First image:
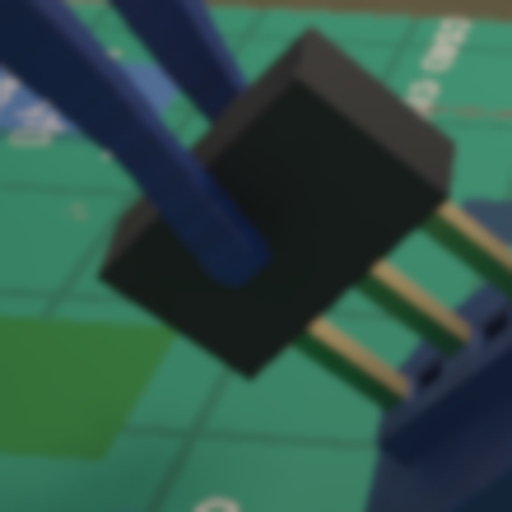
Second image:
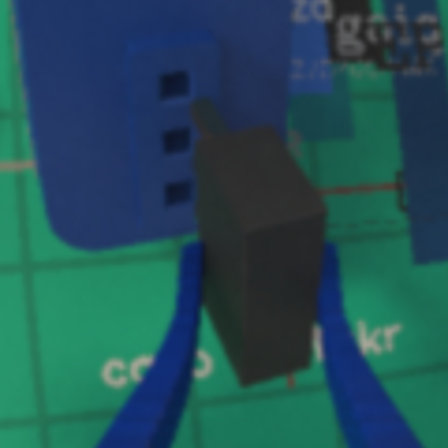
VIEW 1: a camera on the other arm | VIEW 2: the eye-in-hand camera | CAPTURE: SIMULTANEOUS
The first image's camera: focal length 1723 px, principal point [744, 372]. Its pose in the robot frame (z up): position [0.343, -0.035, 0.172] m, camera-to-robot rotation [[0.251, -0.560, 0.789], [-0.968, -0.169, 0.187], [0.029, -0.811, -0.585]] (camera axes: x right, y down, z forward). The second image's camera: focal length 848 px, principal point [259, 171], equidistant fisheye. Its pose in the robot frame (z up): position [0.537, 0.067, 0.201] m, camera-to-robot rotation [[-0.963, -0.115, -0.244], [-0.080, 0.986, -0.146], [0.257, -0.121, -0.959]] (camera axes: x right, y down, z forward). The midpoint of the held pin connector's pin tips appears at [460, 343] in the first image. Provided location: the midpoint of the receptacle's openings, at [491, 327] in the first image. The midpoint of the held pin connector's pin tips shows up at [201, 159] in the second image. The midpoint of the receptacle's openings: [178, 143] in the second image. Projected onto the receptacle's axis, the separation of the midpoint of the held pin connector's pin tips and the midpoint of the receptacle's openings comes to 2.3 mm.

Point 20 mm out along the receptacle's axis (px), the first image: [378, 225]
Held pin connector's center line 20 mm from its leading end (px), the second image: [237, 227]
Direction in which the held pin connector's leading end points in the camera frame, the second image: [-0.37, -0.59, 0.72]
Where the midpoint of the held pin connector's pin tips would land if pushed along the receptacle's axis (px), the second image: [197, 152]
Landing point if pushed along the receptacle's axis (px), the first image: [473, 354]

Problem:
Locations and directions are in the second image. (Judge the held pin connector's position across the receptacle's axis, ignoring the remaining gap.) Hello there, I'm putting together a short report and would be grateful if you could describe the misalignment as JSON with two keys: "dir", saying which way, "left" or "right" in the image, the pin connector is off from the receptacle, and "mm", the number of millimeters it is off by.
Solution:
{"dir": "right", "mm": 2.5}

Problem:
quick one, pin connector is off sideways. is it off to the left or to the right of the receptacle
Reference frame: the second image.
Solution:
to the right

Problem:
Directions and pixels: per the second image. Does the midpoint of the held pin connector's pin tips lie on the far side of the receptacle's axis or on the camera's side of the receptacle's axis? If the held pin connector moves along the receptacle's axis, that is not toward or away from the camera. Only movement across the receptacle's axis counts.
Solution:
Far side

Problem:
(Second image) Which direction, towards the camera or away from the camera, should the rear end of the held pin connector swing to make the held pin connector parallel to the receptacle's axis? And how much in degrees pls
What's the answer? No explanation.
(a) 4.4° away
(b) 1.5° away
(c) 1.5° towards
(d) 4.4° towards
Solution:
d

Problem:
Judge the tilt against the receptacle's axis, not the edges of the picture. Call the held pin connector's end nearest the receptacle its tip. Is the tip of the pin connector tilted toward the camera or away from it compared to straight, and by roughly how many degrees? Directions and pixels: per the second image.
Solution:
Toward the camera, 4.4°

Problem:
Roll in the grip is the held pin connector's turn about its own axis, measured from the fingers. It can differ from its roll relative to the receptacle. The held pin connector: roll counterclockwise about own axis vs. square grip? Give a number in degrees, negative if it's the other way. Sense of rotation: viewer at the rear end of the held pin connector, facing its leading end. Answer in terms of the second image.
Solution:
-1.4
